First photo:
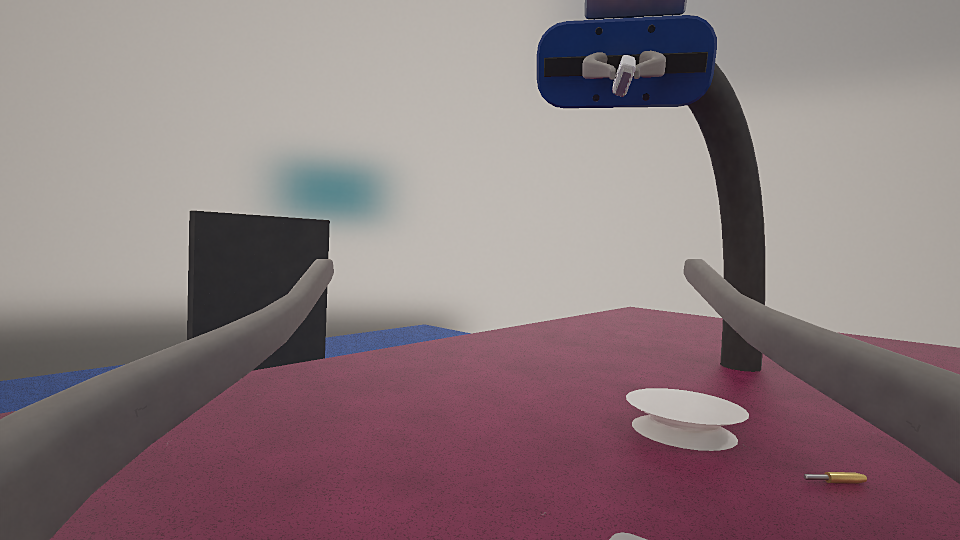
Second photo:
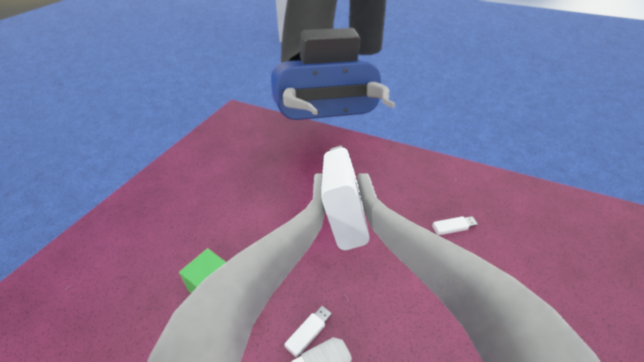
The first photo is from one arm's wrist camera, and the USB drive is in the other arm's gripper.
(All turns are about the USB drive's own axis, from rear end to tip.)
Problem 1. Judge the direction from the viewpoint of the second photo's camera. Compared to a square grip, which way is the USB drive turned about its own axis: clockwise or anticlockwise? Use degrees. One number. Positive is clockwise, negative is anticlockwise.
-18

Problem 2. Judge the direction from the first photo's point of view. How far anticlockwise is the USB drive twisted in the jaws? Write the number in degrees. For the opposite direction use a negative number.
-18

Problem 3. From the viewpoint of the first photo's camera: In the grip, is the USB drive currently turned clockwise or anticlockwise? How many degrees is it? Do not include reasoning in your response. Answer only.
18° clockwise
